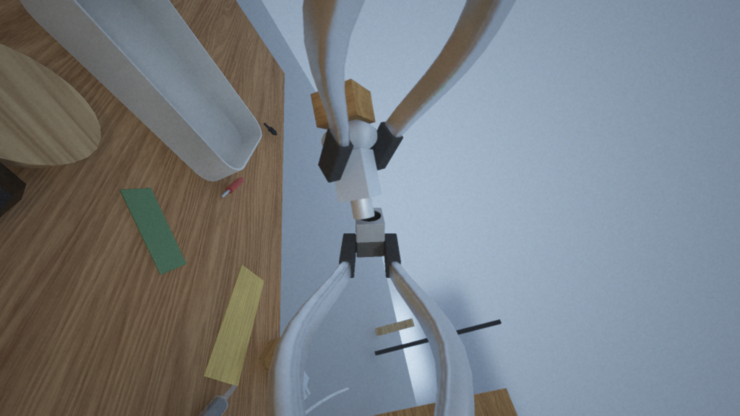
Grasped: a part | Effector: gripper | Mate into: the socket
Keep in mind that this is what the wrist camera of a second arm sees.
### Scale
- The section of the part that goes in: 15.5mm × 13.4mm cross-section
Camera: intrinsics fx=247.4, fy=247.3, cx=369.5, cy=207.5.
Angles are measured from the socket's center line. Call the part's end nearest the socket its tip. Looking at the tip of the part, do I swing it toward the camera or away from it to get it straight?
Away
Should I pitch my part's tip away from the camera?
Yes.
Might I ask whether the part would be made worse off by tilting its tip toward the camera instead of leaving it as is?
Yes
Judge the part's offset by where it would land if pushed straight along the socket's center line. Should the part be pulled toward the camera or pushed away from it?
pushed
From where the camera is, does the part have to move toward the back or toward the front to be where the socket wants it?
back
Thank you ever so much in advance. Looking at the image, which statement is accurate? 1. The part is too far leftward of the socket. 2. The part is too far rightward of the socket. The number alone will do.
1
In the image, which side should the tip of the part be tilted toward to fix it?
Left
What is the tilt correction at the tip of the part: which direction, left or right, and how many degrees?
Left, 10°
